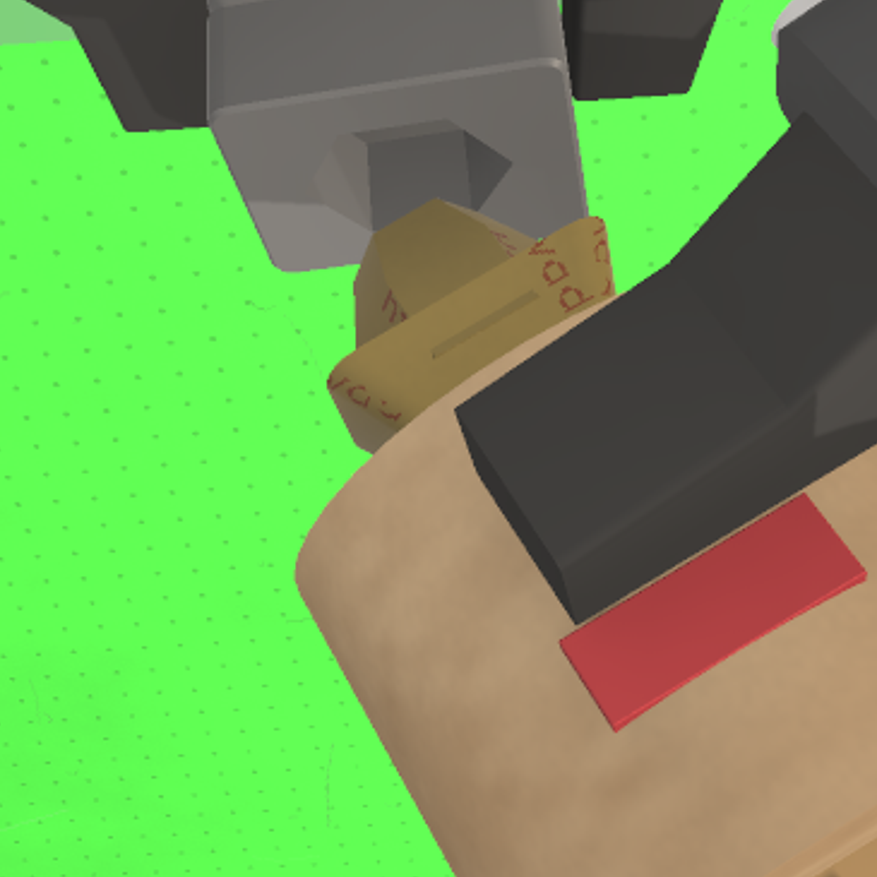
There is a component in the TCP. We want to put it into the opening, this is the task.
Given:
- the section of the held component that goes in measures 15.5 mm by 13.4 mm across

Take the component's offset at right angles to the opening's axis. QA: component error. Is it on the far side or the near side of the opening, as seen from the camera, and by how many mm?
Near side, 5 mm

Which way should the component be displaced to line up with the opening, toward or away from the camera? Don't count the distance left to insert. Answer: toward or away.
away

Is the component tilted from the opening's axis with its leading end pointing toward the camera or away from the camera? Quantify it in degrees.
away, 2 degrees

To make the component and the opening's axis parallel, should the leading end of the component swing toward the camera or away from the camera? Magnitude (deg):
toward, 2 degrees
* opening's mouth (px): x=407, y=178
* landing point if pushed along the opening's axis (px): x=406, y=144
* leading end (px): x=414, y=246
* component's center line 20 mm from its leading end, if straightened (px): x=434, y=506

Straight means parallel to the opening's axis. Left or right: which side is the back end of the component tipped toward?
Right

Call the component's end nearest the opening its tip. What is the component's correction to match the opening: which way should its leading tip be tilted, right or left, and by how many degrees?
Right, 26 degrees
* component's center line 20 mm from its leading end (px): x=565, y=466
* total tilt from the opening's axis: 26 degrees
